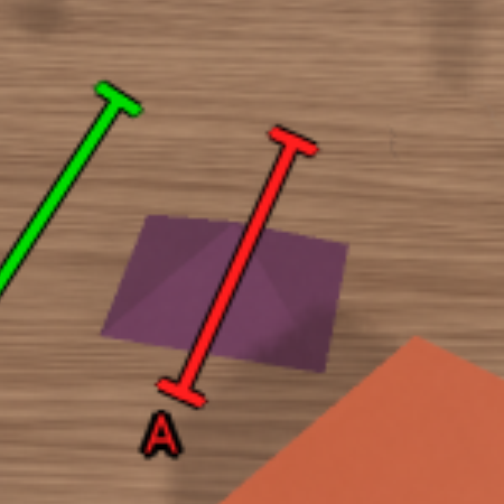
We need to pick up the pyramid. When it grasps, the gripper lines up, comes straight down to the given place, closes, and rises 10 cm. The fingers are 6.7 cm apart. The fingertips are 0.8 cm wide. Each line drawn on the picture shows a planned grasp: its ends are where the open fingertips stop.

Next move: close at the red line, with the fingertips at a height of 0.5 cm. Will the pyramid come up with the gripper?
No.
